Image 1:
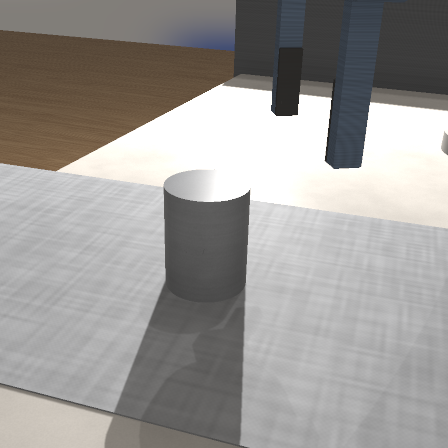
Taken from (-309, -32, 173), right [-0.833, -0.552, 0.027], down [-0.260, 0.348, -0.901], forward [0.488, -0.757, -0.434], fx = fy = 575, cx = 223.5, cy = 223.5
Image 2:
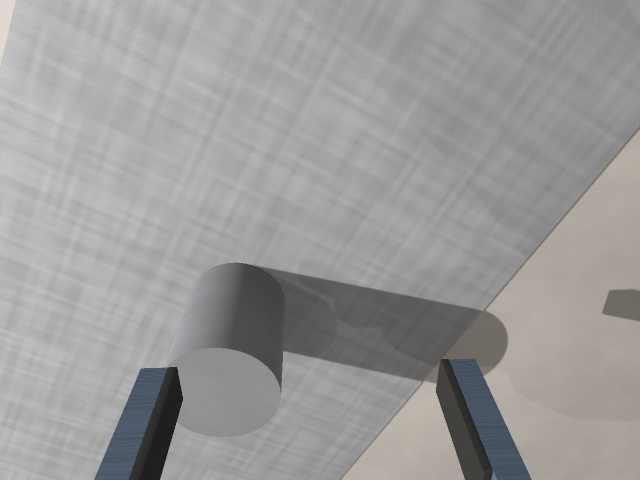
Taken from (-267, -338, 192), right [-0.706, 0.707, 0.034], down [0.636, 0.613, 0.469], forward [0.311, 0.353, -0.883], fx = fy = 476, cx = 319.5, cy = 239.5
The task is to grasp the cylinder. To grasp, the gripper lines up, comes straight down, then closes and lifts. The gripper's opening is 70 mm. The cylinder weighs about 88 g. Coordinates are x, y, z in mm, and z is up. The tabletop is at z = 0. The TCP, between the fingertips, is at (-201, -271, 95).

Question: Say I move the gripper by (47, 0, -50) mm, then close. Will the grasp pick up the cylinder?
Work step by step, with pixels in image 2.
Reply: Open fingertips: (137, 353) and (314, 348)
Their height above the table: 44 mm
Way in: clear.
The fingers overlap it by 15 mm from their tips.
Width at the pads: 44 mm
Once gripped, the pads press on it about 10° from head-on.
Weight: about 88 g
Center of mass: (230, 343), 9 mm horizontally from the middle of where it's gripped
The pads can hold that.
Answer: Yes

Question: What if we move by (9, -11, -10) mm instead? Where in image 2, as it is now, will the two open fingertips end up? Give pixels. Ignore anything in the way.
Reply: (138, 354) and (381, 347)

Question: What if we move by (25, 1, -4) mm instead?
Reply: (135, 419) and (371, 412)

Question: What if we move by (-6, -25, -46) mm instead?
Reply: (160, 233) and (370, 228)

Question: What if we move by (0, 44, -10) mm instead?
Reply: (298, 429) and (513, 422)

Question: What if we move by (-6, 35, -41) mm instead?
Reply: (292, 340) and (480, 335)

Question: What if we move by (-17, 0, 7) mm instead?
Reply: (217, 364) and (497, 355)
